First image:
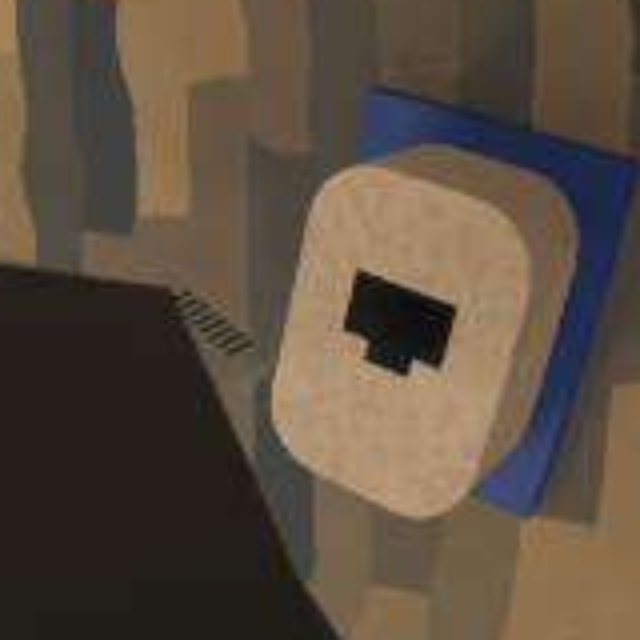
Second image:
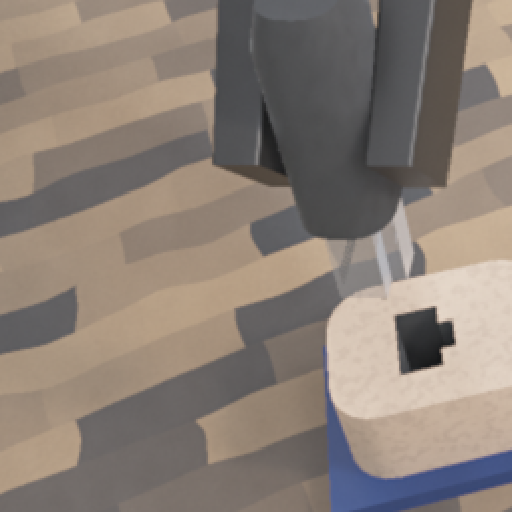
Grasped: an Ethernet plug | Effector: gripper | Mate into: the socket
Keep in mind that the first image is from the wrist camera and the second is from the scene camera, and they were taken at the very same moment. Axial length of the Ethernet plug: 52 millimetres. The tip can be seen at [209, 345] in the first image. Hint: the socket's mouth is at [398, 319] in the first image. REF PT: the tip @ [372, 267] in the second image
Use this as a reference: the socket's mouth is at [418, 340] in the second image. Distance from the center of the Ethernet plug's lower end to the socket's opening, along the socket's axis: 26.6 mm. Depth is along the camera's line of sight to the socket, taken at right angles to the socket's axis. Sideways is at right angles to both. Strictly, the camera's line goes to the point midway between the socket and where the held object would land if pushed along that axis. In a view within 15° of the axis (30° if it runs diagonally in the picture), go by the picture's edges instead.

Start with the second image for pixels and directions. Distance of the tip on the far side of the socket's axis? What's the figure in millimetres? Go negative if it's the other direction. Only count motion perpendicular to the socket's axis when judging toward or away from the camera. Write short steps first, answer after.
The second image: tip at [372, 267], socket at [418, 340]
The first image: tip at [209, 345], socket at [398, 319]
Let g be the gap along the axis, d the offset away from the second image's camera, and s the offset to the right in the second image
s ≈ -3.4 mm
In the second image it looks 11.9 mm out along the axis: 0.62 g + 0.79 d + 0.01 s = 11.9
In the first image it looks 15.1 mm out along the axis: 0.49 g - 0.67 d + 0.56 s = 15.1
Solving: g = 26.7 mm, d = -5.9 mm
Final answer: -5.9
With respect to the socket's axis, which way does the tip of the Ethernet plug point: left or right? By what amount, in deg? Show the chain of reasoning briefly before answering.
Tip at [372, 267]
30 mm back along its center line: [334, 118]
If it were straight, that would be at [327, 119]
The difference has a component of 7.4 px right
At about 8.09 px/mm, that's 7.4 / 8.09 = 0.9 mm
Its back end leans asin(0.9 / 30) = 2° that way, so its tip points left
Final answer: left, 2°
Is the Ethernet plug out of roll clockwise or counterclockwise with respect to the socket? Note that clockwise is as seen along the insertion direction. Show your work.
Across its tip, its midline runs from [342, 267] to [403, 267]
Matched to the socket, that would run from [341, 273] to [403, 261]
So it's rolled about 16° clockwise
Final answer: clockwise
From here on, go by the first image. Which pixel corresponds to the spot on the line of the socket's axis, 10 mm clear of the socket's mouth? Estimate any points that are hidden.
[354, 346]
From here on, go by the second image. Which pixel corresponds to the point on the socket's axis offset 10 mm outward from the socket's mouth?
[407, 301]
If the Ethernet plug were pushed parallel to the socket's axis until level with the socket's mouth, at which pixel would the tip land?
[406, 375]
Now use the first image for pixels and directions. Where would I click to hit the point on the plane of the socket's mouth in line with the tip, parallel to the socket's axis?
[353, 276]
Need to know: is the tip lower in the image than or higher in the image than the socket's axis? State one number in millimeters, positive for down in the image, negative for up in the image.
-6.2
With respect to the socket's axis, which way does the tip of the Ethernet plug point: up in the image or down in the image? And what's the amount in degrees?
up, 1°
